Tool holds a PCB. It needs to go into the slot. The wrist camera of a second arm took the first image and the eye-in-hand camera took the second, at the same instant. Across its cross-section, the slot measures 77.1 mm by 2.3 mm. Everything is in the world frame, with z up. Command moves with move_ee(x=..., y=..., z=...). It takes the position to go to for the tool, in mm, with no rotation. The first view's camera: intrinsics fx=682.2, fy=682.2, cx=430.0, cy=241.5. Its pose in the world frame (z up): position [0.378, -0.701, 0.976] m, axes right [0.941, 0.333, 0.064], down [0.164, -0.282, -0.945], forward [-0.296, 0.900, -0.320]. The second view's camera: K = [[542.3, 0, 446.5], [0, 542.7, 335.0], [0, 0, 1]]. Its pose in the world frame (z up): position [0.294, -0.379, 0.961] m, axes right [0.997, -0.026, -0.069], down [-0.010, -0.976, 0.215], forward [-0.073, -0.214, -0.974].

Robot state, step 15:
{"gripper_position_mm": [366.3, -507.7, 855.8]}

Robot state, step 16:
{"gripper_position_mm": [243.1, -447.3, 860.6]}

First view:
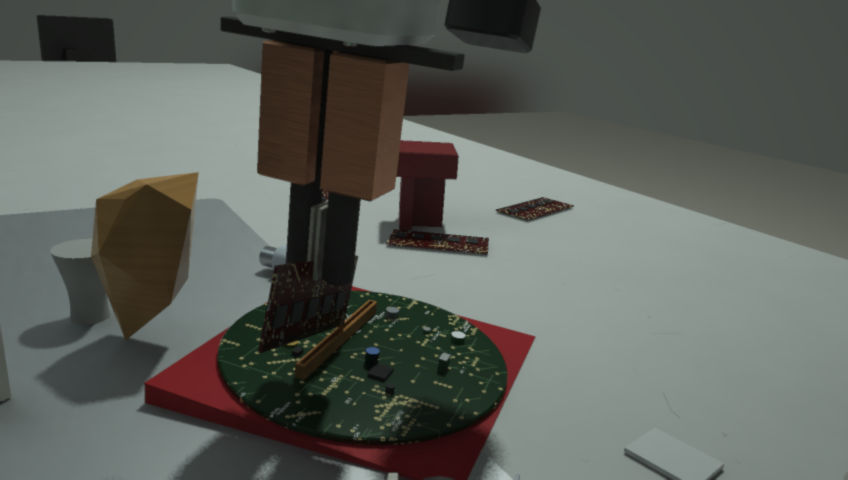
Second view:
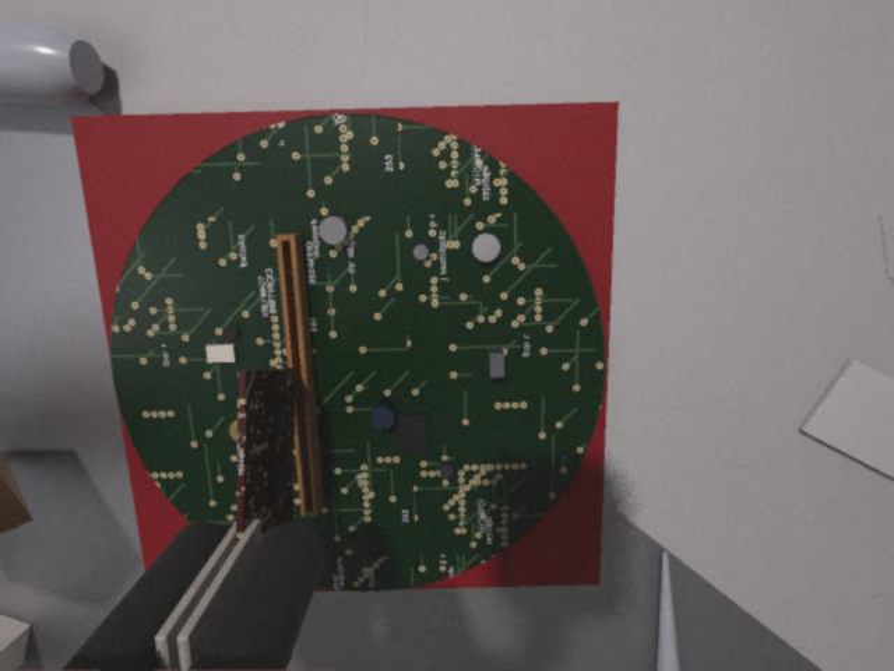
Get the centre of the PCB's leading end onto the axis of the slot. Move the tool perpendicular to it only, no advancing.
move_ee(x=245.2, y=-414.9, z=860.5)
